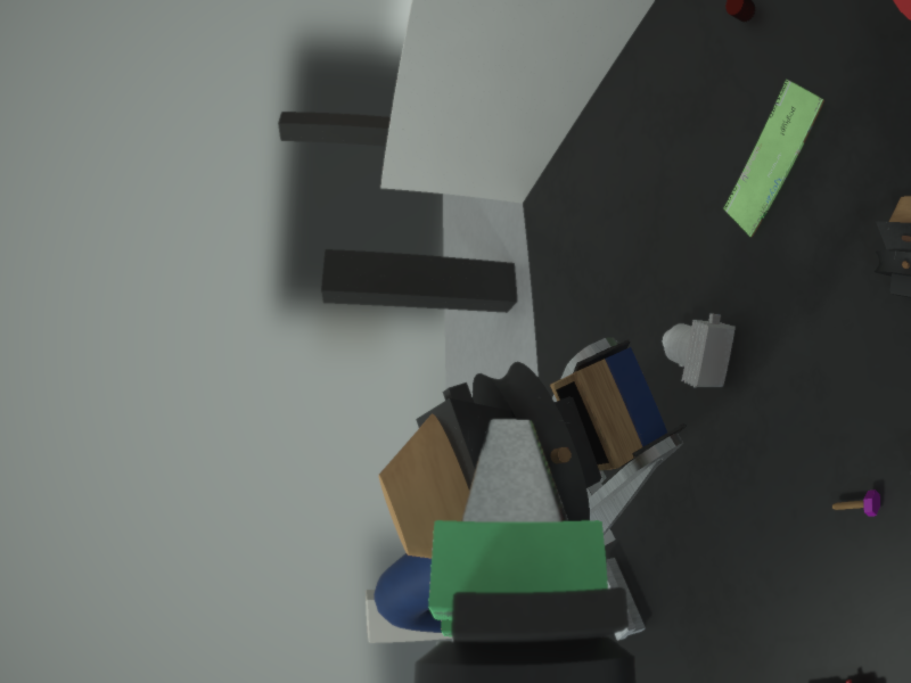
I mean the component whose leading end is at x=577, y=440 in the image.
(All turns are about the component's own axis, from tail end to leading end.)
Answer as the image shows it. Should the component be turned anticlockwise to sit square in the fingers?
yes

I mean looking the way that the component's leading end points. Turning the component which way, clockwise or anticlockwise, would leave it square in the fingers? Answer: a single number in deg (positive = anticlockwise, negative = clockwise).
28

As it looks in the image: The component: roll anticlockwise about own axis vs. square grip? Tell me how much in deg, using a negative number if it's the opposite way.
-28

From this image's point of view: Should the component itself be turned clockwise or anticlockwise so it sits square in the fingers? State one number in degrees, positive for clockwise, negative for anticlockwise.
-28
